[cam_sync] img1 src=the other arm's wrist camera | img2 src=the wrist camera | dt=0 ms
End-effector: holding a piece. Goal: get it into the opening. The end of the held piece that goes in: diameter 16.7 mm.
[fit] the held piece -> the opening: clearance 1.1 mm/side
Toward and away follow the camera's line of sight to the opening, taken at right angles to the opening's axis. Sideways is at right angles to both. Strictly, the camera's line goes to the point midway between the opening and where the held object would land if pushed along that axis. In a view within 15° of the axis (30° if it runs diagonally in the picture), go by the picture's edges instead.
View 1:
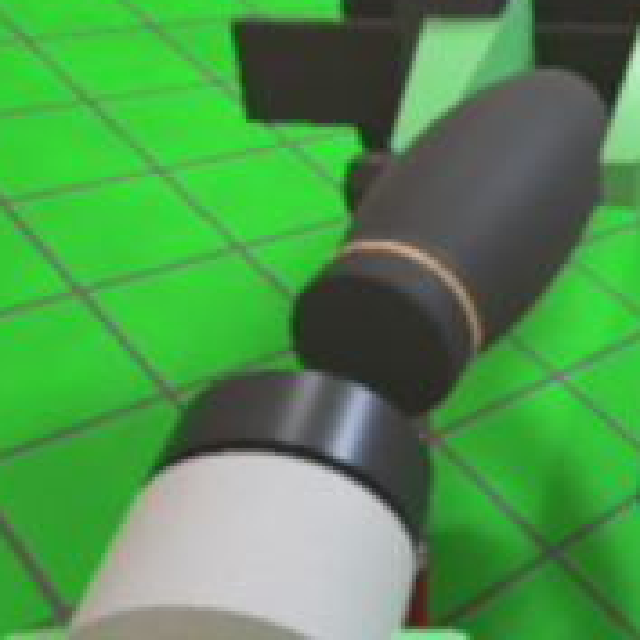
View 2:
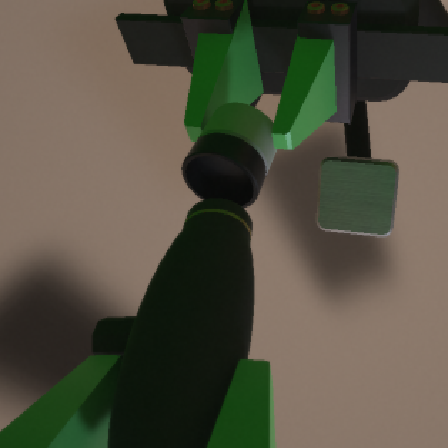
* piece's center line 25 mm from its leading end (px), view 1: [468, 229]
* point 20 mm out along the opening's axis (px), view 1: [359, 316]

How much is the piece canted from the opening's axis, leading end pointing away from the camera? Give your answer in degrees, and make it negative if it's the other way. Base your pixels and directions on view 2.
12

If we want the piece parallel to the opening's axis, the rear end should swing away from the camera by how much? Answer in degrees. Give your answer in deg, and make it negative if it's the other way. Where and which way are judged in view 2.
12
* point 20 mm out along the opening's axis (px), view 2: [190, 239]
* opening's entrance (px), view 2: [219, 183]
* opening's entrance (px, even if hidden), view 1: [306, 461]
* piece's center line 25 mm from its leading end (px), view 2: [202, 299]
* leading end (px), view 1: [369, 351]
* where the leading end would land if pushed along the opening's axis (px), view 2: [234, 192]

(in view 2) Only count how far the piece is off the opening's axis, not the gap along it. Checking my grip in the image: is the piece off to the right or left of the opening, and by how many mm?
Right, 4.5 mm

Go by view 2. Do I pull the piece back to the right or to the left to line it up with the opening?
left

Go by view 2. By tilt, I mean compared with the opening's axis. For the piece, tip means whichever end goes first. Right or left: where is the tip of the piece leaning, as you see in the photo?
left

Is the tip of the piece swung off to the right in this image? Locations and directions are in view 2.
No.
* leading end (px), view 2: [220, 221]

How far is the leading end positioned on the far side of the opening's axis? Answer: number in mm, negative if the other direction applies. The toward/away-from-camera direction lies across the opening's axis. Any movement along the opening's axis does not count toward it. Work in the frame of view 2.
0.9
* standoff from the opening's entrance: 11.0 mm
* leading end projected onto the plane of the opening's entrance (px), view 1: [341, 436]
